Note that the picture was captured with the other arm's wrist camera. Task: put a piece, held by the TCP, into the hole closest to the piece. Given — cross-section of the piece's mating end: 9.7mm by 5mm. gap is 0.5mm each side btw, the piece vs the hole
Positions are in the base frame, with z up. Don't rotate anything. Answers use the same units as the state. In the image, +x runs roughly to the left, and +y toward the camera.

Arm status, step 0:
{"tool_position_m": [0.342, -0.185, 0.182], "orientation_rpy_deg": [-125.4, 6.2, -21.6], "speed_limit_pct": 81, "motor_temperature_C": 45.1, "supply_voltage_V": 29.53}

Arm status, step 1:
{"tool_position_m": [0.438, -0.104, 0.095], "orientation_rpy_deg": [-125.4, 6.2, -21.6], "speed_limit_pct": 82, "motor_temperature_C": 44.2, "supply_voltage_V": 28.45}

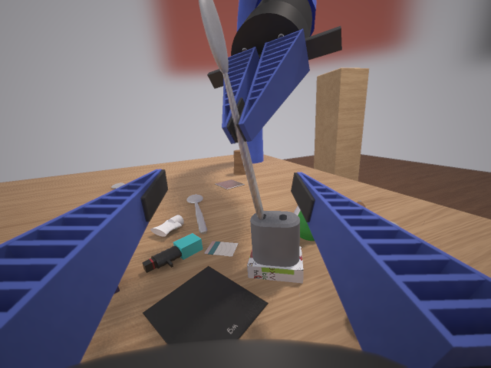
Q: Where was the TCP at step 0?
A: [0.342, -0.185, 0.182]

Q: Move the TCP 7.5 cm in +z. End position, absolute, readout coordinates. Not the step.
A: [0.438, -0.104, 0.170]
